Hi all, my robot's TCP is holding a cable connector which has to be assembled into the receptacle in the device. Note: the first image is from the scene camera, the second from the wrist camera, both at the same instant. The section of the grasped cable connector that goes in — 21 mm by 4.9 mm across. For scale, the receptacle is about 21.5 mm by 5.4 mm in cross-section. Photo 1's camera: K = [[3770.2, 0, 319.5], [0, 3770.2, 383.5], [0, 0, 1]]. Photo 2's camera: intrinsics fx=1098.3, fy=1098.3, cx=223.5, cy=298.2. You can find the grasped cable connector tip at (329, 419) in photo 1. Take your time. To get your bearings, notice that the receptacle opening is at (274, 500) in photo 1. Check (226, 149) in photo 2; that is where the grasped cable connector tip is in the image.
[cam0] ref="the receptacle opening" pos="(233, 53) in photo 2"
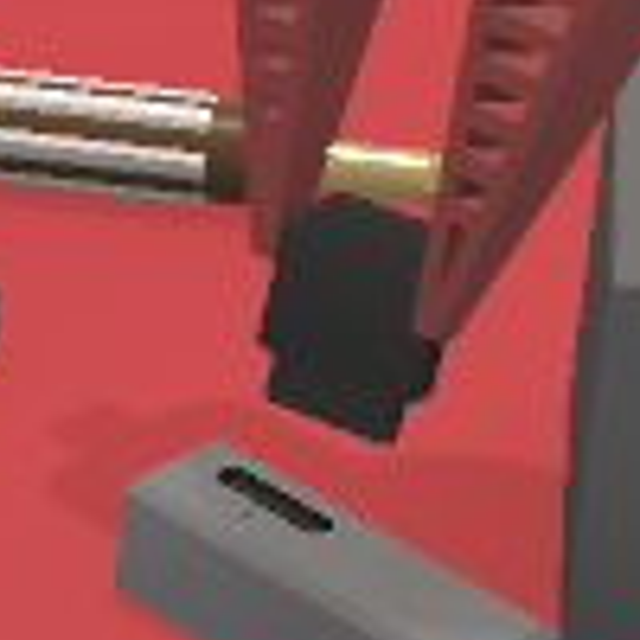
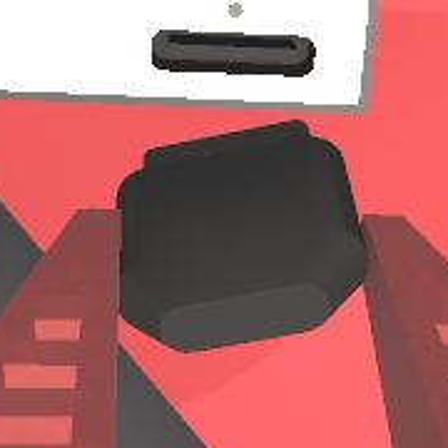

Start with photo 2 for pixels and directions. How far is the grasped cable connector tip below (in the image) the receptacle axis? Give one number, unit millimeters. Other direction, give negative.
9.9
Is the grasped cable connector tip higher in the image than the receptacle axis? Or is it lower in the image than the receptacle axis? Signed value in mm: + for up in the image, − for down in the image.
-9.9
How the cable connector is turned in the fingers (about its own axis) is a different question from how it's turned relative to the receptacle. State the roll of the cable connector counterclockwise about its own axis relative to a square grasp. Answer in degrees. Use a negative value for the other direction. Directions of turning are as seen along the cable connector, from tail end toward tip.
15
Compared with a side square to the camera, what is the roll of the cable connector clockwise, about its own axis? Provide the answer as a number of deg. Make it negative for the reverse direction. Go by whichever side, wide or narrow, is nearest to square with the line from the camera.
-6
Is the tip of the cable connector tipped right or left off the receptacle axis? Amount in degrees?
1° left
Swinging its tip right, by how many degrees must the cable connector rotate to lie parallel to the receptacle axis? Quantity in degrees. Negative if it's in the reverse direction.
1
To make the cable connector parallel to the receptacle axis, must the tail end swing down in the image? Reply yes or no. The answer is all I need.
No
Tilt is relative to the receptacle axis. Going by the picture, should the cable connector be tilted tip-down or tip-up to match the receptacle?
tip-down
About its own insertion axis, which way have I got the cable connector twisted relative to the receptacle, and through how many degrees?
Counterclockwise, through 15 degrees.
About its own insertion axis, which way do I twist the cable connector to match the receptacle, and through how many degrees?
Clockwise, through 15 degrees.
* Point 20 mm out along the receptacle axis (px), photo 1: (284, 383)
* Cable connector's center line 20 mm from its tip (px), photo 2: (237, 246)
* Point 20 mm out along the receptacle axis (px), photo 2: (241, 89)
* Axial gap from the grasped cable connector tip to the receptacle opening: 10.1 mm
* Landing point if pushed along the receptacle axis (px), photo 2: (223, 128)
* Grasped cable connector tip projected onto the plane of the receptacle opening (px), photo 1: (324, 477)
